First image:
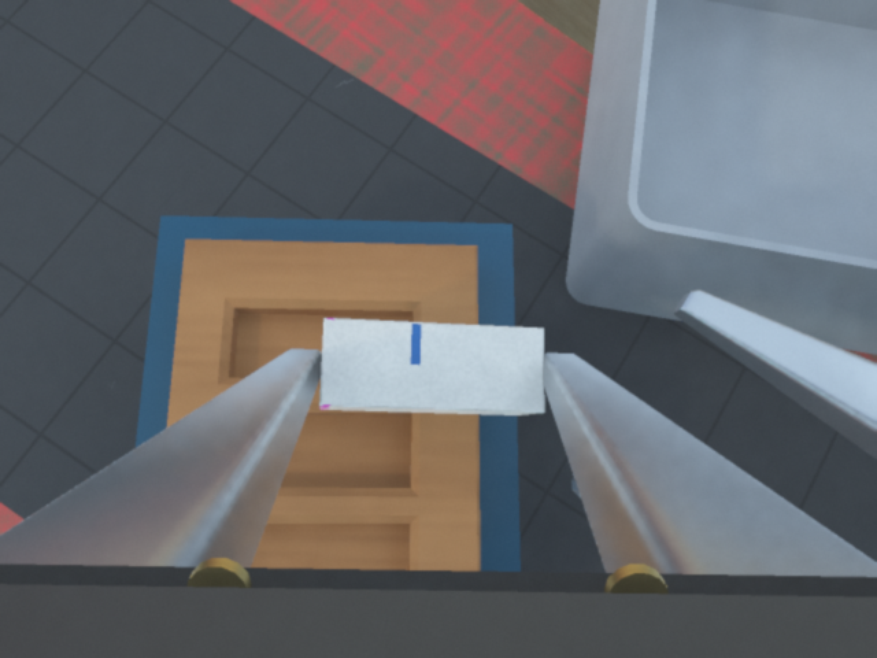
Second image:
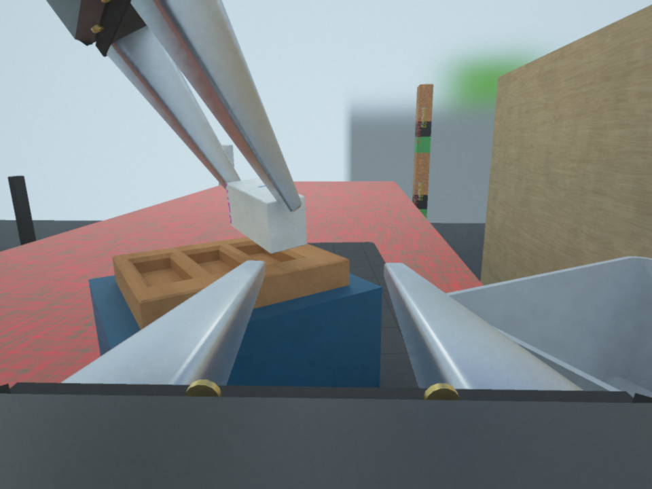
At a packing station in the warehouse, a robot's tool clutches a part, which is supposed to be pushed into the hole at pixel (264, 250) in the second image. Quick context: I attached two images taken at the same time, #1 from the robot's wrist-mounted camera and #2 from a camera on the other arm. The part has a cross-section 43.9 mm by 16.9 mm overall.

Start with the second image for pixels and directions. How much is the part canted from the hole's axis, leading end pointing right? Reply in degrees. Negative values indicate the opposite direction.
2
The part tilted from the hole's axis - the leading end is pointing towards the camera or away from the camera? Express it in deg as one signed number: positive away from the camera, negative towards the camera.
7
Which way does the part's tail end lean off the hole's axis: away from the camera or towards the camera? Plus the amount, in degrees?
7° towards
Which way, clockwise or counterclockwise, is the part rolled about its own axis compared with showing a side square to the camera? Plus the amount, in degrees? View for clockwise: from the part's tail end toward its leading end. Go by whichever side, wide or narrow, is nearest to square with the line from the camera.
24° counterclockwise
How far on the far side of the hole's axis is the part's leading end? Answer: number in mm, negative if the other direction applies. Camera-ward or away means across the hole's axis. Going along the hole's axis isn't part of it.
-26.2
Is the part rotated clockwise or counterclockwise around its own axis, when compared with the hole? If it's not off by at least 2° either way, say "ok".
ok
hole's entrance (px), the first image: [321, 342]
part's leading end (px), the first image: [421, 374]
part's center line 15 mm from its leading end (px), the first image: [431, 368]
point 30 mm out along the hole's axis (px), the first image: [306, 310]
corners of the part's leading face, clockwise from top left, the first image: [324, 332], [517, 341], [516, 415], [320, 409]
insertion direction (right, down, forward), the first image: [-0.05, 0.25, 0.97]
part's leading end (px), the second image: [266, 234]
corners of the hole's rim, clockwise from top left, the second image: [232, 244], [261, 239], [301, 257], [268, 263]
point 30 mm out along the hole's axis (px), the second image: [262, 193]
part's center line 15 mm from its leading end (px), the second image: [263, 202]
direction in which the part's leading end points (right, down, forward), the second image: [0.03, 0.93, 0.37]
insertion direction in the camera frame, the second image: [0.01, 0.97, 0.24]
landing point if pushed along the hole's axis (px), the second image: [267, 264]
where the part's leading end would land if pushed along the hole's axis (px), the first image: [419, 384]
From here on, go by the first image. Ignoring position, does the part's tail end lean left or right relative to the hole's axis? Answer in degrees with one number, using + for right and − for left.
6
